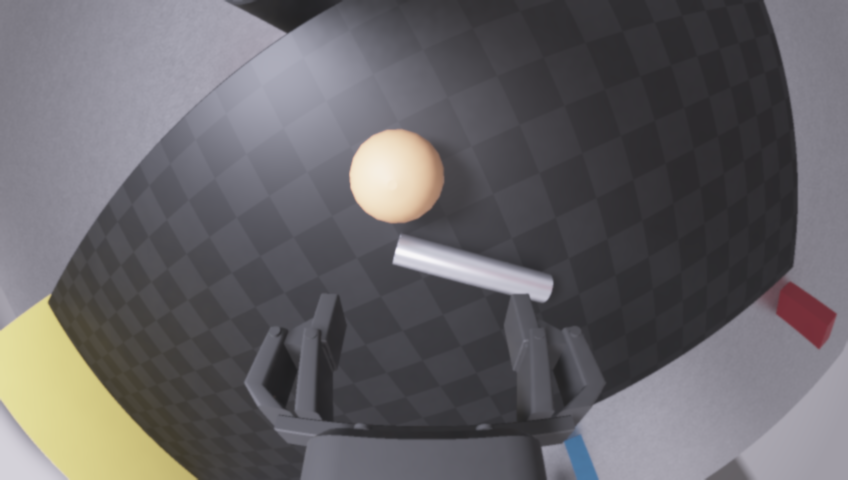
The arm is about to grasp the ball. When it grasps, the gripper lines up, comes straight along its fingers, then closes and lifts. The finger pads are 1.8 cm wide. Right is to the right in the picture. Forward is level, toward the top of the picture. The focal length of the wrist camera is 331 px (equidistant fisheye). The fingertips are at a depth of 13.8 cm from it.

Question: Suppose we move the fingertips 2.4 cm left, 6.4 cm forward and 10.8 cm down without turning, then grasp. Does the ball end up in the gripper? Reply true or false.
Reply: false

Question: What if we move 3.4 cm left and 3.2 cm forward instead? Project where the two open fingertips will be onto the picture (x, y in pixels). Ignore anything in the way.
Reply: (259, 241) and (428, 241)

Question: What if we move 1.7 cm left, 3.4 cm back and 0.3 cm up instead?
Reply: (318, 370) and (464, 374)

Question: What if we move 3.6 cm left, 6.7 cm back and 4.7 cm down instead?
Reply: (319, 354) and (424, 358)

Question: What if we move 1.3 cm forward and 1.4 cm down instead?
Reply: (347, 270) and (503, 269)

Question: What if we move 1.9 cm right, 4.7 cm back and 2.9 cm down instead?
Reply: (396, 351) and (518, 349)

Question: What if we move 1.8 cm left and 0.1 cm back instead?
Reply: (305, 311) and (466, 313)

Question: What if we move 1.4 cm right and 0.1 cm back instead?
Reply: (375, 313) and (537, 310)

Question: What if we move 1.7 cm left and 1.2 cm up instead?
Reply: (298, 323) and (471, 327)
